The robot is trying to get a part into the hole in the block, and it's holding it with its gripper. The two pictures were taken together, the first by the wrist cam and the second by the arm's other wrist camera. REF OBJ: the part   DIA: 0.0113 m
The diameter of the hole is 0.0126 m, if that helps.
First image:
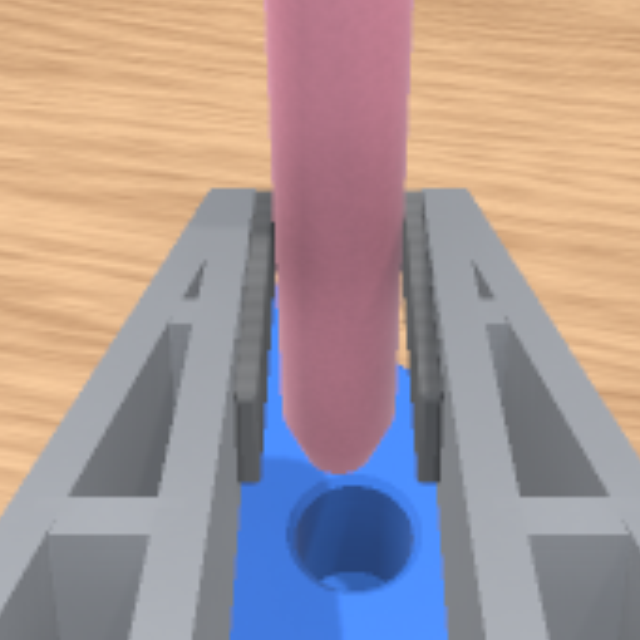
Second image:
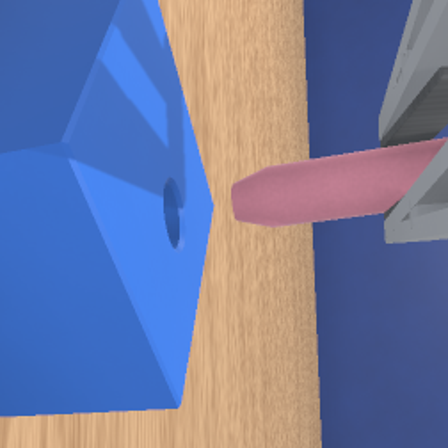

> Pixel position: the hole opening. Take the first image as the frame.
(354, 532)

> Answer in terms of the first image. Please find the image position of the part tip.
(338, 445)

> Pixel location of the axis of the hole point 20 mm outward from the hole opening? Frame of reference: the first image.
(355, 419)

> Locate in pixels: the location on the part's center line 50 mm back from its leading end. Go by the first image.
(338, 73)

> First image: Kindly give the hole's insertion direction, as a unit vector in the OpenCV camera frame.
[0.00, 0.74, 0.67]

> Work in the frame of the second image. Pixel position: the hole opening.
(174, 215)

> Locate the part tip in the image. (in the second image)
(235, 202)

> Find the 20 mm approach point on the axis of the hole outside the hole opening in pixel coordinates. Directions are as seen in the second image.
(278, 200)

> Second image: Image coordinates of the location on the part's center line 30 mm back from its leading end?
(400, 178)

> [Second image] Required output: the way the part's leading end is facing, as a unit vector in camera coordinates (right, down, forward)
[-0.95, 0.06, 0.32]

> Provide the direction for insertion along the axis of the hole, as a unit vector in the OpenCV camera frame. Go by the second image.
[-0.95, 0.06, 0.32]

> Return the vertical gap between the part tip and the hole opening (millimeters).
11.4 mm

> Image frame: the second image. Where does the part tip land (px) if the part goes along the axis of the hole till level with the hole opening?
(178, 210)

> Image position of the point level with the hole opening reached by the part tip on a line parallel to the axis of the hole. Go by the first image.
(338, 506)

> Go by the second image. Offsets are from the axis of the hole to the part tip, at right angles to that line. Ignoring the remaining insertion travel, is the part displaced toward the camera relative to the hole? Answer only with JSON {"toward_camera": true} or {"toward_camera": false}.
{"toward_camera": false}

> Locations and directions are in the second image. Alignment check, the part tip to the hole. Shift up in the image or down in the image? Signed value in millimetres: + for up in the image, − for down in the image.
-0.8

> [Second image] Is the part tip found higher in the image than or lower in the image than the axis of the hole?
higher

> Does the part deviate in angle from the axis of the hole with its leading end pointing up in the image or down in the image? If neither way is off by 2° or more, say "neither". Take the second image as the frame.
neither
